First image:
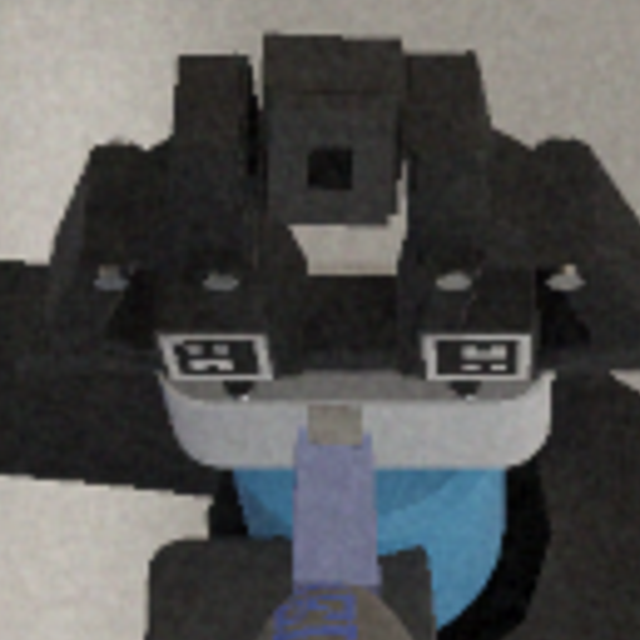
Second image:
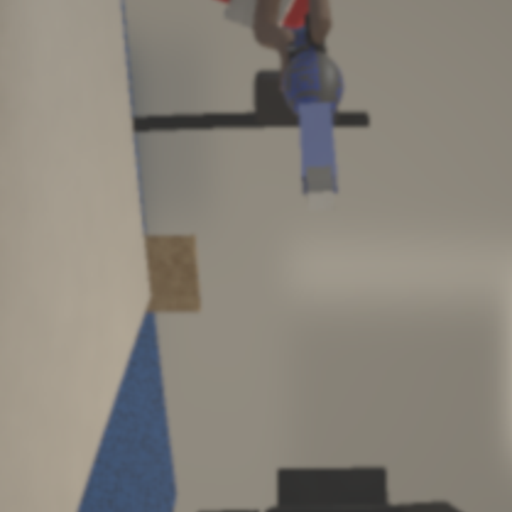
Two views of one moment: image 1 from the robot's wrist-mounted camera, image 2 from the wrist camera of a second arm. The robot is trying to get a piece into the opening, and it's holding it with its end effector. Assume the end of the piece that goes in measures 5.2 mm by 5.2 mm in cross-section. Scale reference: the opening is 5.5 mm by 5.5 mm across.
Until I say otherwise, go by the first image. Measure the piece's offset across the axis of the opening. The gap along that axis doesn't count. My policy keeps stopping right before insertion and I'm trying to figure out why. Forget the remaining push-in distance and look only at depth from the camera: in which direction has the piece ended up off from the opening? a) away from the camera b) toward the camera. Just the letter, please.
a
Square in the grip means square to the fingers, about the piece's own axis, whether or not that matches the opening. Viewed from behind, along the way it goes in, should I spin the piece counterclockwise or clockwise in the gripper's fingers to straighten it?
counterclockwise
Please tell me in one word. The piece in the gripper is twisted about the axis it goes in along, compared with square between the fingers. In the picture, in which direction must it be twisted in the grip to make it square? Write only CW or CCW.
CCW
